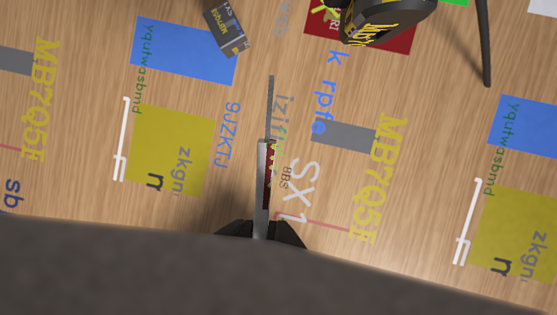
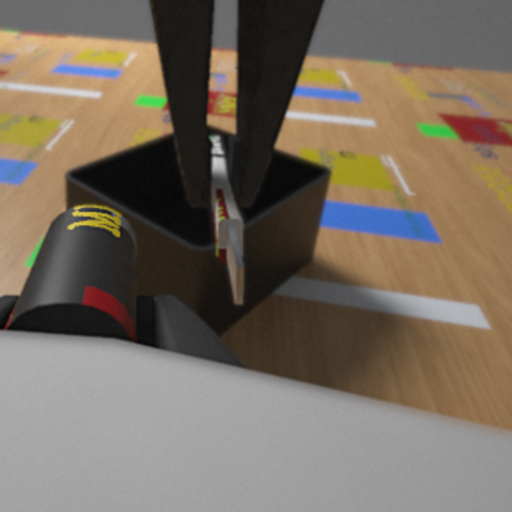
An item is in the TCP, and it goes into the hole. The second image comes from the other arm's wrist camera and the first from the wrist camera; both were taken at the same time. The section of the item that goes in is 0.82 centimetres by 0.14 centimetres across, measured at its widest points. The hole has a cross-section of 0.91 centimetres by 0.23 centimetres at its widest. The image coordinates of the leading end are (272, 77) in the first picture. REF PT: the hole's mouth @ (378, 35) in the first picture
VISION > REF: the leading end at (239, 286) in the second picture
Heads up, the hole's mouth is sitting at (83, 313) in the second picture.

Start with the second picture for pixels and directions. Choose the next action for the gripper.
Tilt the item's rear end 4° to the left and 3° away from the viewer, pivoting on its leading end. Turn it 2° anticlockwise, as seen from its rear end. Shift the item 27.1 mm to the left and 3.7 mm toward the viewer. Then push it straight in.
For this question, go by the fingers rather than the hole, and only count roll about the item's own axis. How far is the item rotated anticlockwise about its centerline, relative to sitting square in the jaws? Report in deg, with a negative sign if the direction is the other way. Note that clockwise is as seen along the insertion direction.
-3
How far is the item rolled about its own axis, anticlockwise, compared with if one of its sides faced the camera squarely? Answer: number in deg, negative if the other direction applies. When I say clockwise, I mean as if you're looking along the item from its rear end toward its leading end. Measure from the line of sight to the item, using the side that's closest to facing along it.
11
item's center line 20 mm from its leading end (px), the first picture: (266, 149)
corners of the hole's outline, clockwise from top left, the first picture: (368, 39), (381, 30), (391, 30), (376, 39)
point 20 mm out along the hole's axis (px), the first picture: (370, 114)
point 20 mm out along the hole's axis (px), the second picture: (93, 257)
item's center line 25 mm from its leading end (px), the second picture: (227, 224)
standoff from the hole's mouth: 10.3 mm
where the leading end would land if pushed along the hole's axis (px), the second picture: (251, 318)
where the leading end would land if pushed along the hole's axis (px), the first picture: (272, 36)
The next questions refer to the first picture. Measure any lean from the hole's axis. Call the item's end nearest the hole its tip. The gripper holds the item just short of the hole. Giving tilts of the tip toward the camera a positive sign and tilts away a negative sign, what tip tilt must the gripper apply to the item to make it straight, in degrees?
+4°
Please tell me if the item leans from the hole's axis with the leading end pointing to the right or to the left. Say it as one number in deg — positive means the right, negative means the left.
3
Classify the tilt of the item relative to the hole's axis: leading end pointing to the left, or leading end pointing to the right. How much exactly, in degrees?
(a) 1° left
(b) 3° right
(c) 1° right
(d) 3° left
b
